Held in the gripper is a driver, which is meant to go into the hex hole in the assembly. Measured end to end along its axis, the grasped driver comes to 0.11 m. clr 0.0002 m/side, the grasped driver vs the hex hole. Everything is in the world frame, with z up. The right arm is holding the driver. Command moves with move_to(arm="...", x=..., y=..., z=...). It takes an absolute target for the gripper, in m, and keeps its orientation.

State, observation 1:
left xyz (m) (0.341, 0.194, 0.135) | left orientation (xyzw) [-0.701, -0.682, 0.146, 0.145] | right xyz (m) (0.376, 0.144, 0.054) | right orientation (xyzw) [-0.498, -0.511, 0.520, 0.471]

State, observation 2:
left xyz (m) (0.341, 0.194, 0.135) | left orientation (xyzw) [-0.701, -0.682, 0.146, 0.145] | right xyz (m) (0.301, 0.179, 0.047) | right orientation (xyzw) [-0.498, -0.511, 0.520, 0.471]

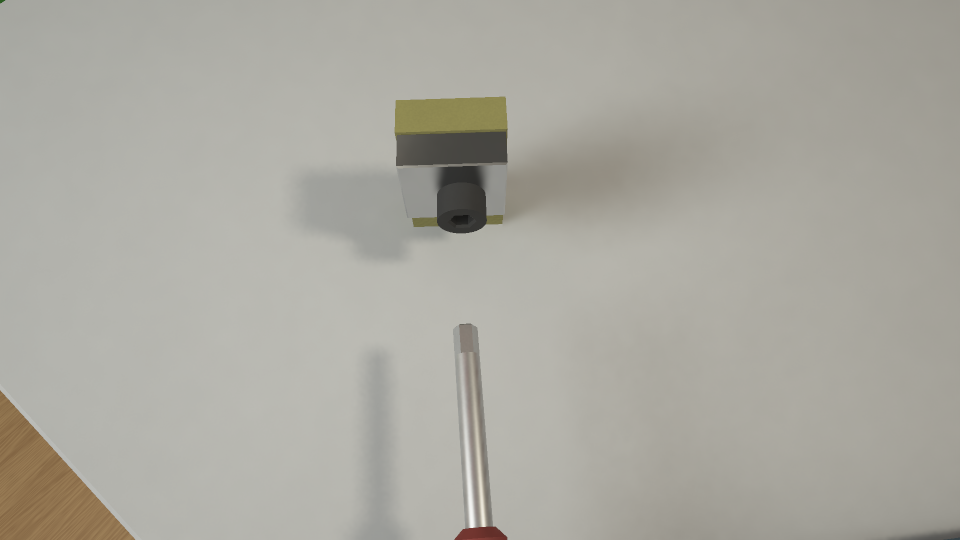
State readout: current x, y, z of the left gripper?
(0.341, 0.194, 0.135)

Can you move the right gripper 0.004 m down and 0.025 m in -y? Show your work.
Now at (0.301, 0.179, 0.047)
Move by (0.000, -0.025, -0.004)
x: 0.301 + 0.000 = 0.301
y: 0.179 - 0.025 = 0.154
z: 0.047 - 0.004 = 0.043
=> move_to(arm="right", x=0.301, y=0.154, z=0.043)
